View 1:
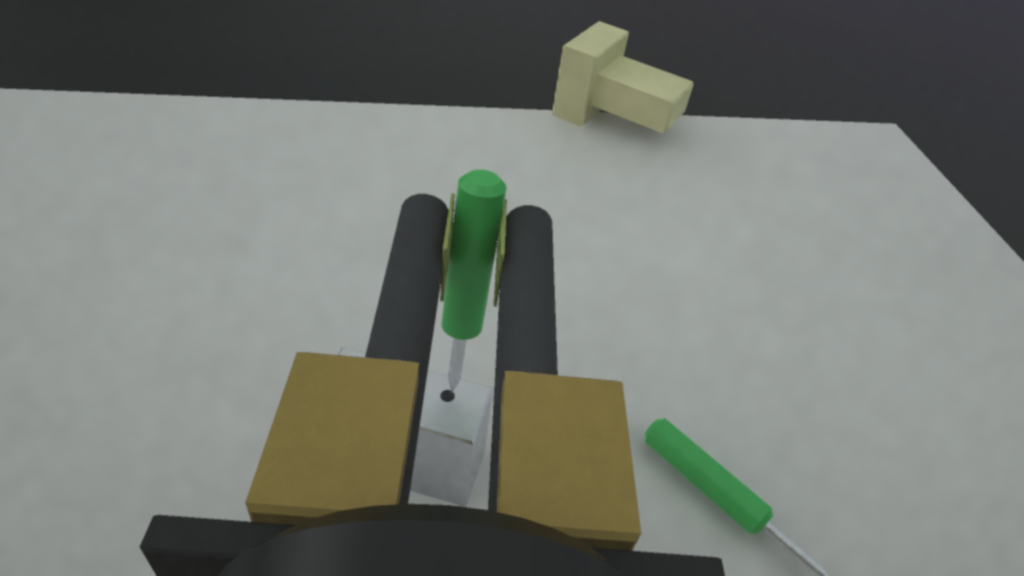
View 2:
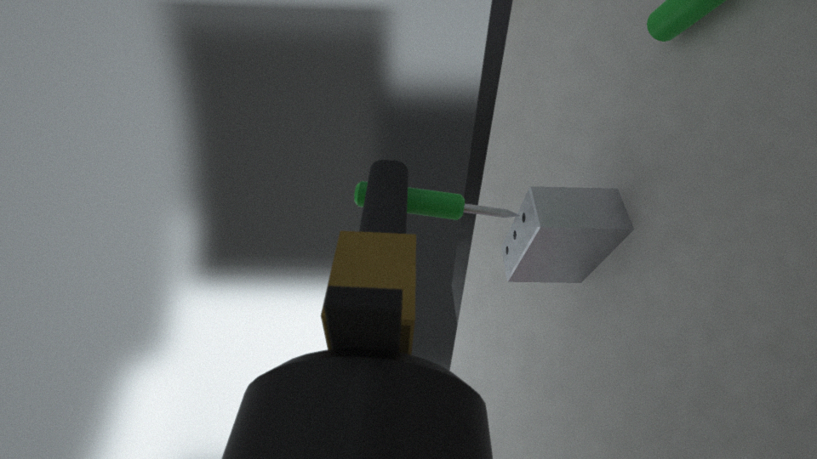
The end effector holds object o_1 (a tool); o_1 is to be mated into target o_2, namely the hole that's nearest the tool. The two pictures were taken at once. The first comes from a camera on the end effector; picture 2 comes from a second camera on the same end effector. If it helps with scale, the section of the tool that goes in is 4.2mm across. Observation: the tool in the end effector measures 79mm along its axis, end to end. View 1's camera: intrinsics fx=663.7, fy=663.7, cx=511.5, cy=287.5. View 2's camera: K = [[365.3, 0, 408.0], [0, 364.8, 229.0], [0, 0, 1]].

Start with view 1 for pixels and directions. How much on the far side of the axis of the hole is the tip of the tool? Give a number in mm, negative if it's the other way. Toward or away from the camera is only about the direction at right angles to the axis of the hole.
-0.1
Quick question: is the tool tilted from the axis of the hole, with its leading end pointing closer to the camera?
yes
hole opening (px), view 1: (447, 395)
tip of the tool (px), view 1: (452, 391)
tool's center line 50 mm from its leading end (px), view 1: (470, 269)
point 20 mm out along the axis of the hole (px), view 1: (449, 357)
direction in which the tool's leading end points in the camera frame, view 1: [-0.15, 0.77, 0.61]
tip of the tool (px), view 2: (519, 215)
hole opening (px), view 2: (523, 217)
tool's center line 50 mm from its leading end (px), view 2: (415, 201)
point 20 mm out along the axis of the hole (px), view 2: (482, 216)
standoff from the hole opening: 2.5 mm
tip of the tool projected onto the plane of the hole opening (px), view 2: (524, 215)
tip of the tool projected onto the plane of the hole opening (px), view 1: (452, 396)
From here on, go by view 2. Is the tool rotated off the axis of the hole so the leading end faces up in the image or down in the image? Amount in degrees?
down, 7 degrees
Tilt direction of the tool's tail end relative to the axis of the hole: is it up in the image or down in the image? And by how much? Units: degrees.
up, 7 degrees
